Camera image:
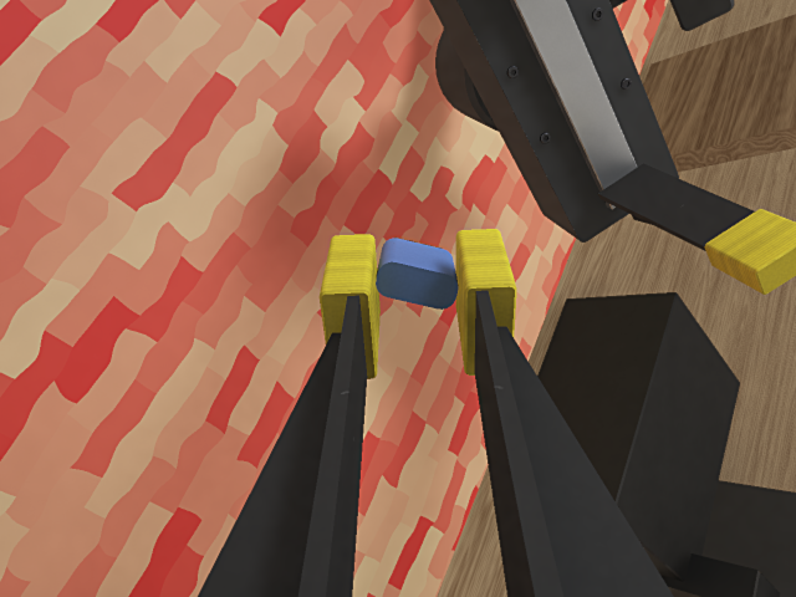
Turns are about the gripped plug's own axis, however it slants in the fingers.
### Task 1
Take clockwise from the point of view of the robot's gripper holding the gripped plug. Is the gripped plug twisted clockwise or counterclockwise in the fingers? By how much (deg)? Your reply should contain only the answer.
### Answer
Clockwise, 16 degrees

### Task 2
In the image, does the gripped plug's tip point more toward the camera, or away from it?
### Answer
Away

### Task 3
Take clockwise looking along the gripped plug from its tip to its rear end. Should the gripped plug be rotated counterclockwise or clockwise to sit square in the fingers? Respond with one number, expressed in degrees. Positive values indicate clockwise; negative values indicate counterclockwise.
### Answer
+16
